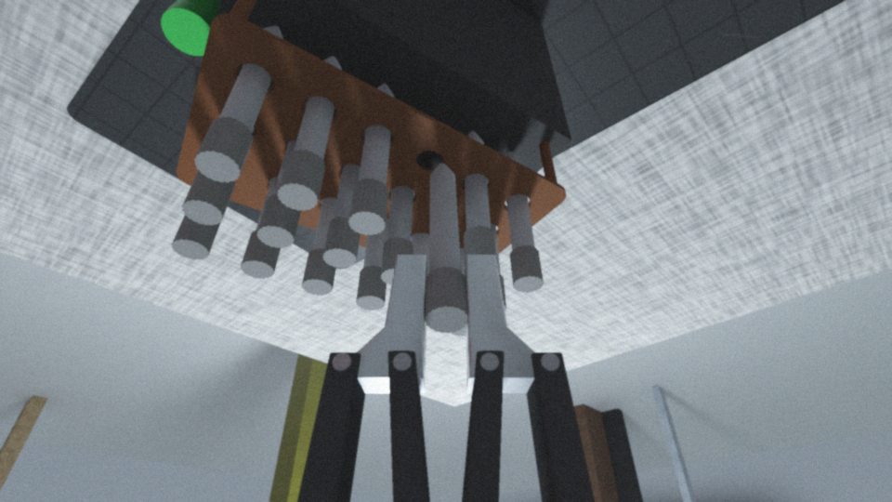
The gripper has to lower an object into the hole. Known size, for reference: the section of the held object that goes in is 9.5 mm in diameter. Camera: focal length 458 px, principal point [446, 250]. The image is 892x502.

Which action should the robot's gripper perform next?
Tilt the object's tail end 10° away from the camera, pivoting on its tip. Move the object 5.1 mm left and 1.8 mm away from the camera. Then slide it straight in.
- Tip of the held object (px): [442, 165]
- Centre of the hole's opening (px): [429, 162]
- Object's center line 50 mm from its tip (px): [444, 254]
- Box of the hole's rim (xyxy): [415, 152, 443, 172]
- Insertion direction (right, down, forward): [-0.01, -0.80, 0.60]
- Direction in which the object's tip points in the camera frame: [-0.02, -0.69, 0.72]
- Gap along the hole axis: 3.6 mm
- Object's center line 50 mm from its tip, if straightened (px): [442, 270]
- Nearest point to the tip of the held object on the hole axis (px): [429, 168]
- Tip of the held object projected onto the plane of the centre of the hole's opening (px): [442, 159]
